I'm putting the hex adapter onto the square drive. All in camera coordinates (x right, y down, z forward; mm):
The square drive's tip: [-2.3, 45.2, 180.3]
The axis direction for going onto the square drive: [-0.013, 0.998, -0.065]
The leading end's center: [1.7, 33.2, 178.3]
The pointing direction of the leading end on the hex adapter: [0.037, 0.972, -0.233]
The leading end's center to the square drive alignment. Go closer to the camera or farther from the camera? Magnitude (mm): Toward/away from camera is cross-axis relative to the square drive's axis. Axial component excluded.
farther, 2.8 mm

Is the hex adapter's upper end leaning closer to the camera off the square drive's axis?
no

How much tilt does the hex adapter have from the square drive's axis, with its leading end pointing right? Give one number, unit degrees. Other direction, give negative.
3

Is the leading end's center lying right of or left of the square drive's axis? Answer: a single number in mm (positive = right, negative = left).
3.9
